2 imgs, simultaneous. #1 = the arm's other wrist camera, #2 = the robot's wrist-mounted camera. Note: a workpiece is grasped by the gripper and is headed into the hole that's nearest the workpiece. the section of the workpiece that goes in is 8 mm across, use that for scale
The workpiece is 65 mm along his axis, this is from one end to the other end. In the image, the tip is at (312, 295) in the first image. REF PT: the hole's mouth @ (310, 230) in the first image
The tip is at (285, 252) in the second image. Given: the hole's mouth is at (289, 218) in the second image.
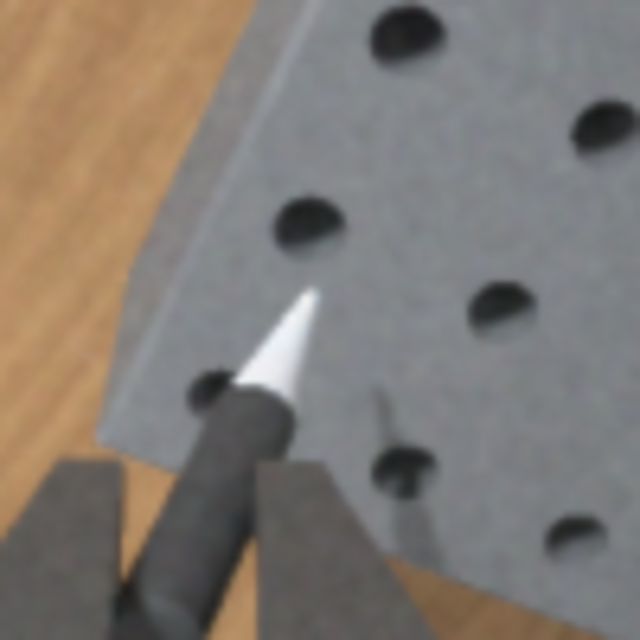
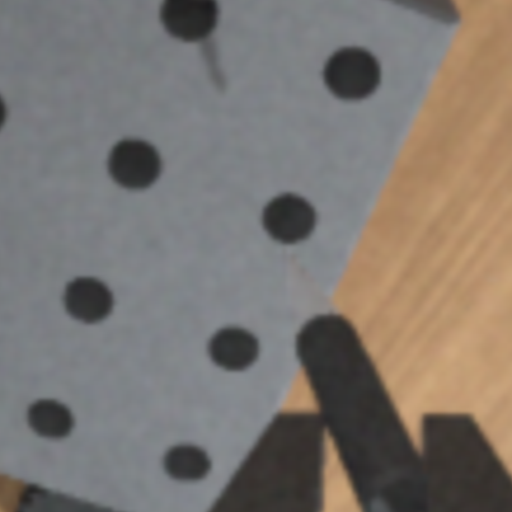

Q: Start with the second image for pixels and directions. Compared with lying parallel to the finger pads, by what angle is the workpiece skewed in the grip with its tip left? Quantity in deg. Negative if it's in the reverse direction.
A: 16
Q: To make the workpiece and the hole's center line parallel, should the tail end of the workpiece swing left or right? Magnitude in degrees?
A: Left, 12°
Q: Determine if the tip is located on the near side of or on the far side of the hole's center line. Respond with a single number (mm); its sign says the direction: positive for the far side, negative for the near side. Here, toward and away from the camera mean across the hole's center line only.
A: -1.2
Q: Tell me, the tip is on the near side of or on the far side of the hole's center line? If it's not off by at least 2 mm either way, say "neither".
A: neither
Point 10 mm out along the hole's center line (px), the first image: (310, 266)
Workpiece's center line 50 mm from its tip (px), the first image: (198, 539)
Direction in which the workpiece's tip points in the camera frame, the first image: [0.27, -0.50, 0.82]
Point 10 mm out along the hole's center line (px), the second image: (287, 244)
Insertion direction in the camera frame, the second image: [-0.05, -0.53, 0.85]
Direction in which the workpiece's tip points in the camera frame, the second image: [-0.26, -0.51, 0.82]
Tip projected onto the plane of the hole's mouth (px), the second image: (287, 212)
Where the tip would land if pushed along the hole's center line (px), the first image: (311, 239)
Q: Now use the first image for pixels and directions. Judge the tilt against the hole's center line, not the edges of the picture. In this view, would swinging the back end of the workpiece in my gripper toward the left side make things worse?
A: Yes
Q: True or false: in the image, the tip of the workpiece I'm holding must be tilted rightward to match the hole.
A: False
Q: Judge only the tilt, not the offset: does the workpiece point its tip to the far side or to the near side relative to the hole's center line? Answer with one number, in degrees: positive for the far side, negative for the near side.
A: 1
